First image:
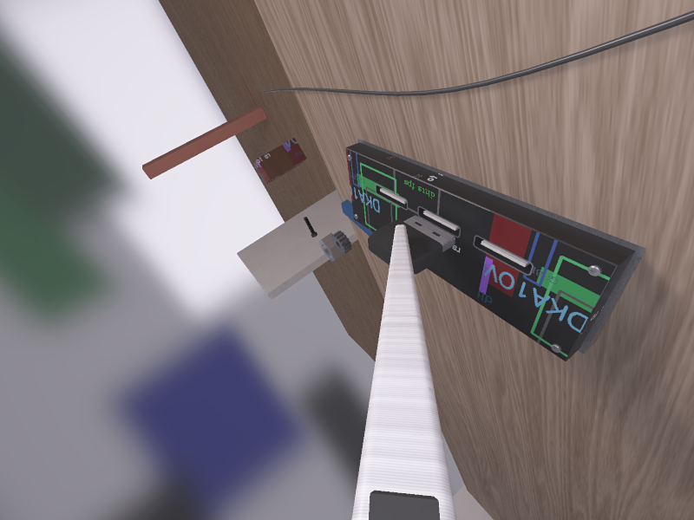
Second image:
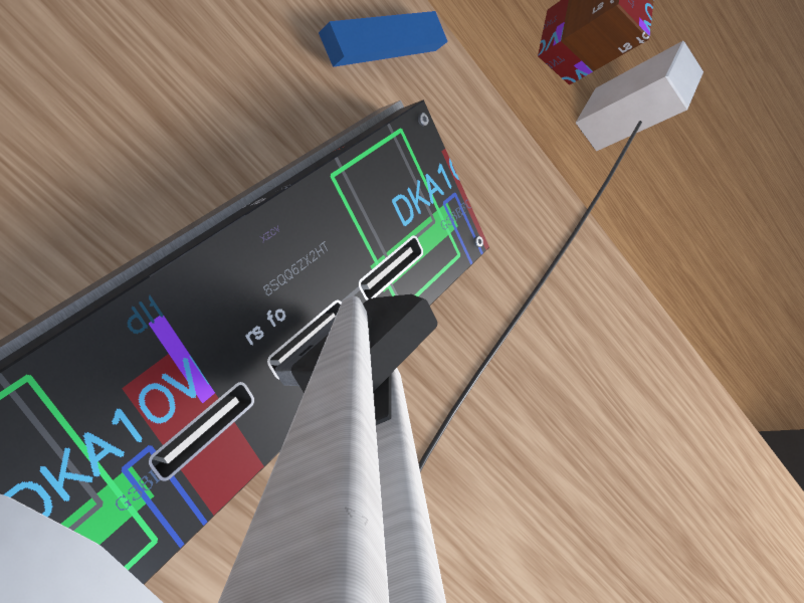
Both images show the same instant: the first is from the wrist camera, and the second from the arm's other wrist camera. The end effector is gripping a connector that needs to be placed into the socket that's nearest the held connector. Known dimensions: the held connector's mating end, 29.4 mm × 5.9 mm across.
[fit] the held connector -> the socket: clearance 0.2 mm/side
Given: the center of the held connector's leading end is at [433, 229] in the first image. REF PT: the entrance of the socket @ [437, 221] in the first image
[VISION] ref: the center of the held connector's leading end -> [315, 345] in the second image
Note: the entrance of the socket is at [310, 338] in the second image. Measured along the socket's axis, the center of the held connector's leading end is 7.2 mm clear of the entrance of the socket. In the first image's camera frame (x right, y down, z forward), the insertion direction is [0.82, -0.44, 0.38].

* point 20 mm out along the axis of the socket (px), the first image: [411, 235]
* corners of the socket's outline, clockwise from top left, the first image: [418, 206], [459, 227], [458, 237], [418, 215]
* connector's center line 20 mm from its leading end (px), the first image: [406, 245]
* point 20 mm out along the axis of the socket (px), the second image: [354, 336]
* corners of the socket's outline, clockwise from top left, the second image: [267, 360], [338, 300], [348, 318], [279, 378]
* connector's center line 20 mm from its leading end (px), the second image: [362, 344]
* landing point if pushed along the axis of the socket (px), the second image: [300, 345]
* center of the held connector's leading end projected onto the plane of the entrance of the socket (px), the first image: [443, 224]
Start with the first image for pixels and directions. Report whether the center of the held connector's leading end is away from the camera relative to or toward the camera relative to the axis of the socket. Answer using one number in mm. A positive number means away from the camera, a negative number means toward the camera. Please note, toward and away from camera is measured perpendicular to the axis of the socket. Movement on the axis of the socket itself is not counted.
-3
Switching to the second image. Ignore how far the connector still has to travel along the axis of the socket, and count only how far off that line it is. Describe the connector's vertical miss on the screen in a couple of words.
Too far down
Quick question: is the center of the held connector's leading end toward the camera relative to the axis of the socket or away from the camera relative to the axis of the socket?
toward
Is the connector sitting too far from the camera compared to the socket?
No
